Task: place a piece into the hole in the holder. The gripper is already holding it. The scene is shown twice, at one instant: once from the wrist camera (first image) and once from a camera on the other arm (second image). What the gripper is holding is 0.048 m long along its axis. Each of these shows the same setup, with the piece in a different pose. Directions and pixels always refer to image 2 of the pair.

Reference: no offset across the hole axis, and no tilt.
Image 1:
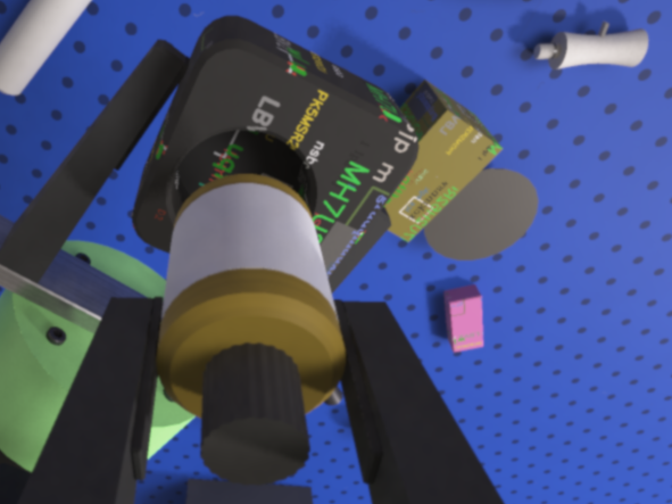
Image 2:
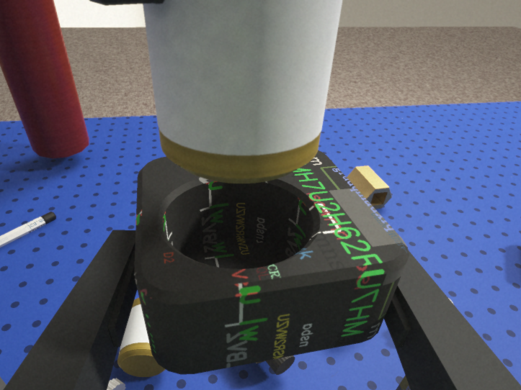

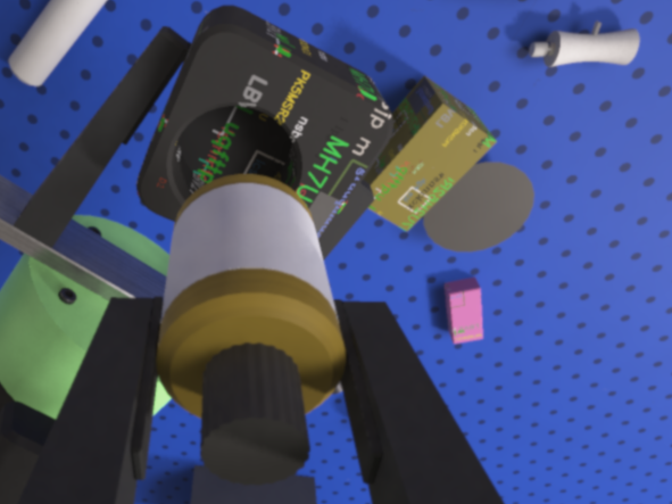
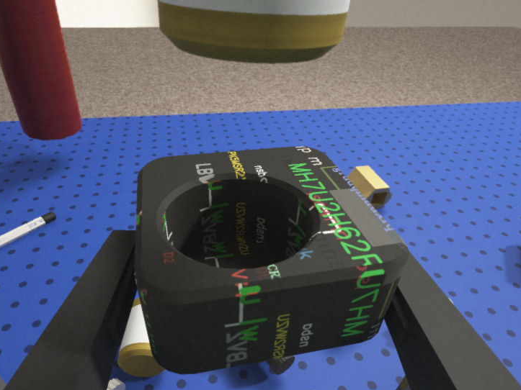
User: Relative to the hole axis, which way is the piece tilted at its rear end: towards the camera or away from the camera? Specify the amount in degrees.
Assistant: Away, 1°
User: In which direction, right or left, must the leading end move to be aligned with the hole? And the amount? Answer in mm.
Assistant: Left, 1.2 mm
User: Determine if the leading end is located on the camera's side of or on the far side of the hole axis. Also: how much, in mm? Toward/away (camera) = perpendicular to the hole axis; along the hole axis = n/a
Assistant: Far side, 2.0 mm
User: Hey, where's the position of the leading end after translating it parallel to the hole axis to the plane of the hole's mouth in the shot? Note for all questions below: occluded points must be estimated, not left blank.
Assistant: [245, 206]
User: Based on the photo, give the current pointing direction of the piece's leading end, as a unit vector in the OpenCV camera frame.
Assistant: [-0.05, 0.81, 0.58]

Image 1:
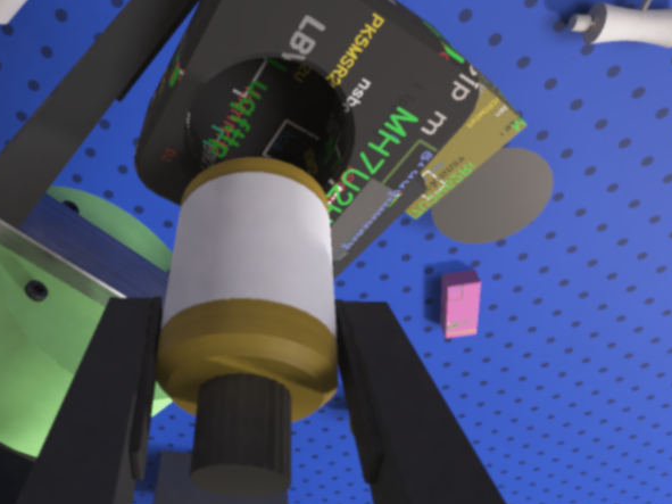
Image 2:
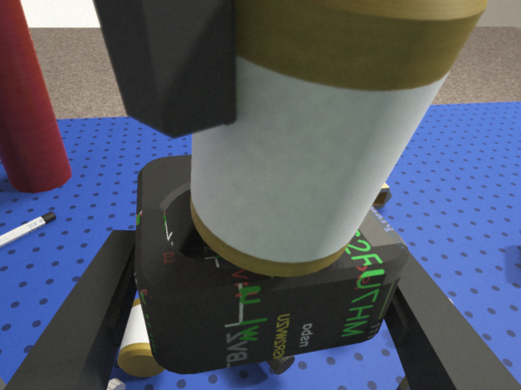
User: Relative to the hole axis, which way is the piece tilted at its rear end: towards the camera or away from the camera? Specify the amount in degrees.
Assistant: Towards, 12°
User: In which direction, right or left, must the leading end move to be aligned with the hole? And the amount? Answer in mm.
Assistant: Left, 5.5 mm
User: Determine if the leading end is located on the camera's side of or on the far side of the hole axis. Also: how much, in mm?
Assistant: Camera's side, 7.9 mm
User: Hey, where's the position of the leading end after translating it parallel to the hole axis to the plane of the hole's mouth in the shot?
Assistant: [267, 239]
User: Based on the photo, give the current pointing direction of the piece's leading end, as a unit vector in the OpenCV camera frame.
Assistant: [-0.12, 0.66, 0.74]

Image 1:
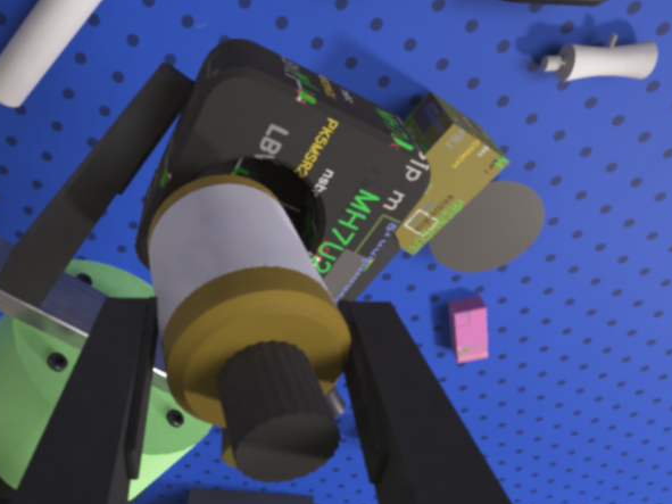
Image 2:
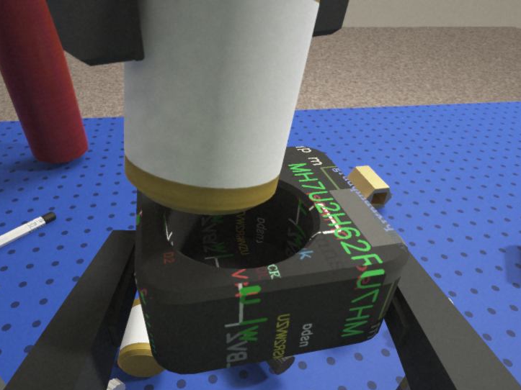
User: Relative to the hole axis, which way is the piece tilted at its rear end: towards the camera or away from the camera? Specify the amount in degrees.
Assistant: Away, 6°
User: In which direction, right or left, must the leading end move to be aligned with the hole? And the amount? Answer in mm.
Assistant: Right, 6.6 mm
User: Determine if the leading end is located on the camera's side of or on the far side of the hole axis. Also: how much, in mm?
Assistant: Camera's side, 1.1 mm
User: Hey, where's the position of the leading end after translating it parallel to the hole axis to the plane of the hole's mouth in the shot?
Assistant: [203, 216]
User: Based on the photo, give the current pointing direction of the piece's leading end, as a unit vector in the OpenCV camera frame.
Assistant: [-0.16, 0.86, 0.49]
